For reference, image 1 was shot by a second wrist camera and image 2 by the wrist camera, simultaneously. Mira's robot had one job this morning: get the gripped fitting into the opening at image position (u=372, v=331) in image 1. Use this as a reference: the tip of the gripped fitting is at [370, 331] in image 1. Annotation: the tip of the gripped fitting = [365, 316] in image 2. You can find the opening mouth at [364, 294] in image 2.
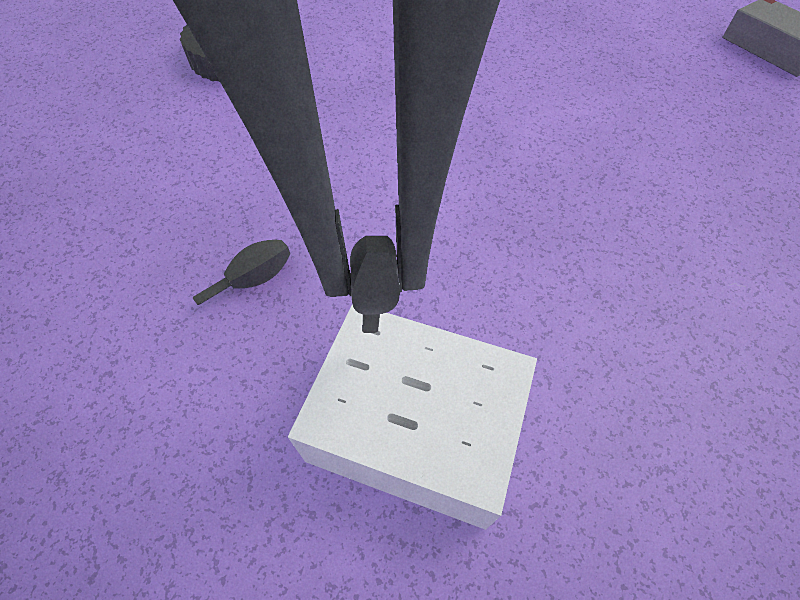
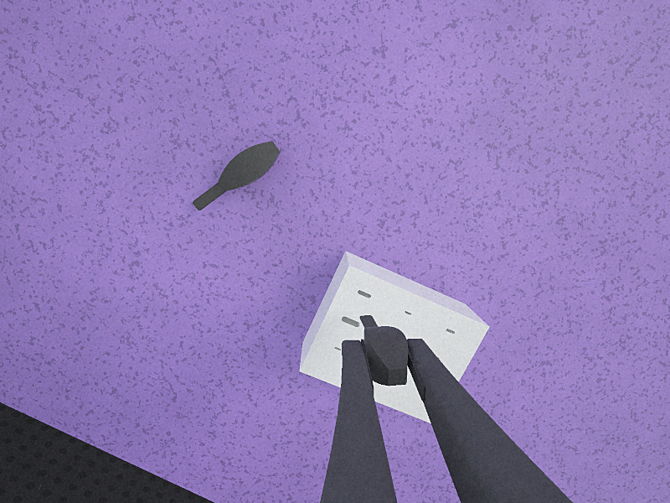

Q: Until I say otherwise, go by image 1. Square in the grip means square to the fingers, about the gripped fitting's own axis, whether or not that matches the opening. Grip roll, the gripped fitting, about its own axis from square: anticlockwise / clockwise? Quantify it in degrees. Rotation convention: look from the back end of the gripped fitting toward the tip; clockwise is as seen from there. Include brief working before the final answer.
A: Across its tip, its midline runs from [363, 332] to [376, 331]
Square in the fingers, that would run from [363, 332] to [376, 331]
So it's rolled about 0°
Answer: 0°
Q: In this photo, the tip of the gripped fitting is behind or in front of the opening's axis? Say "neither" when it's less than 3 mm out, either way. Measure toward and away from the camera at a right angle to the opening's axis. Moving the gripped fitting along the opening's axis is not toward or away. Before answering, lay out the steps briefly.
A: Image 1: tip at [370, 331], opening at [372, 331]
Image 2: tip at [365, 316], opening at [364, 294]
Let g be the gap along the axis, d the offset away from image 1's camera, and s the offset to the right in image 1
s ≈ -0.8 mm
In image 1 it looks 0.0 mm out along the axis: 0.49 g + 0.87 d = 0.0
In image 2 it looks 8.5 mm out along the axis: 0.32 g - 0.92 d + 0.25 s = 8.5
Solving: g = 10.4 mm, d = -5.8 mm
Answer: In front
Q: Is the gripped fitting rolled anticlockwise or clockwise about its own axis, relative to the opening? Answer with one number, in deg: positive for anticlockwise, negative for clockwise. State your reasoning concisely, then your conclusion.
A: Across its tip, its midline runs from [363, 332] to [376, 331]
Matched to the opening, that would run from [363, 329] to [376, 334]
So it's rolled about 25° anticlockwise
Answer: 25
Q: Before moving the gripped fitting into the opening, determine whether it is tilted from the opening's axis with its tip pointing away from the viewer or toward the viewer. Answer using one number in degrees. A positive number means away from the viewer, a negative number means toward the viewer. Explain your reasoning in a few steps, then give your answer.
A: If it were straight, the gripped fitting would be seen about 29° from end-on
It's seen about 28° from end-on
Its back end leans 29 - 28 = 1° toward the viewer, so its tip points away from the viewer
Answer: 1
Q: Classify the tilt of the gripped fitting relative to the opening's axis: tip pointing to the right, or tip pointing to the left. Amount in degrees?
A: Left, 6°
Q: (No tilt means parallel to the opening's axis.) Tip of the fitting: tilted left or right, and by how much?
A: Left by 6°
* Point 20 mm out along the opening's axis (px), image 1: [368, 300]
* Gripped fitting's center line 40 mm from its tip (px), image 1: [375, 258]
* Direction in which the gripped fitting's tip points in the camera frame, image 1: [-0.10, 0.50, 0.86]
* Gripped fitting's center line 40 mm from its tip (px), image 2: [392, 367]
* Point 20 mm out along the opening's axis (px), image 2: [369, 310]
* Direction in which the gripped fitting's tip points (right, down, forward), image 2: [-0.13, -0.25, 0.96]
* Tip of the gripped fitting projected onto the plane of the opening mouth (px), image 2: [363, 307]
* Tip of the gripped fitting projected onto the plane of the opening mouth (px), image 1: [372, 346]
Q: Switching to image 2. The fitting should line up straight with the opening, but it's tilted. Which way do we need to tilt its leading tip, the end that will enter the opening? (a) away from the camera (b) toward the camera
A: a
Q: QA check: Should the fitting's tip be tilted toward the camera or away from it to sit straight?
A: The tip should be tilted 3° away from the camera.
